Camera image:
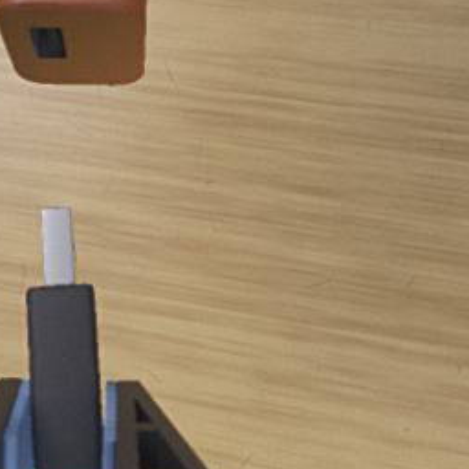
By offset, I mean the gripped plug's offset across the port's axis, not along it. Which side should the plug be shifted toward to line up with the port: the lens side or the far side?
the lens side
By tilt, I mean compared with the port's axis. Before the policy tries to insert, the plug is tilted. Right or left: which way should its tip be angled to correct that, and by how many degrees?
Right, 4.9 degrees
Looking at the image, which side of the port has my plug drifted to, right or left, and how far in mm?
Right, 2.5 mm
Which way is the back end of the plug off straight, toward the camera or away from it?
Toward the camera, by 5.2°.
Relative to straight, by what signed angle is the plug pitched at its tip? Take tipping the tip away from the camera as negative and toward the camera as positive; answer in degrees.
-5.2°
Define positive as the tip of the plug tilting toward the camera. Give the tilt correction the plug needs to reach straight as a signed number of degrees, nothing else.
5.2
